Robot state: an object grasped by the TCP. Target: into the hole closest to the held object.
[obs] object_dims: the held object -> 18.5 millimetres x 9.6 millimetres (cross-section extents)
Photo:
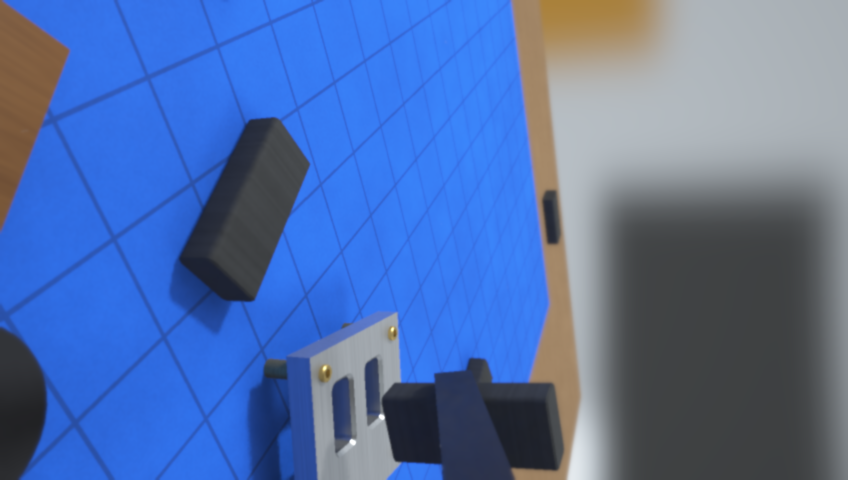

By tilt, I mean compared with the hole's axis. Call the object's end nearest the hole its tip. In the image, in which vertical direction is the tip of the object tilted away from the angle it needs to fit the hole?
Down

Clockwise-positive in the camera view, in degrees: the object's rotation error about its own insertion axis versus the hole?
-8.3°

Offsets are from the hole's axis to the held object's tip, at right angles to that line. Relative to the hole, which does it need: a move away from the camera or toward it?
away

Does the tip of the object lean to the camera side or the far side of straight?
It leans to the far side, by 2.5°.

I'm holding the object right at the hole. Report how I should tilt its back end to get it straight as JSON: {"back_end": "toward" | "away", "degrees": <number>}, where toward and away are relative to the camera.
{"back_end": "away", "degrees": 2.5}
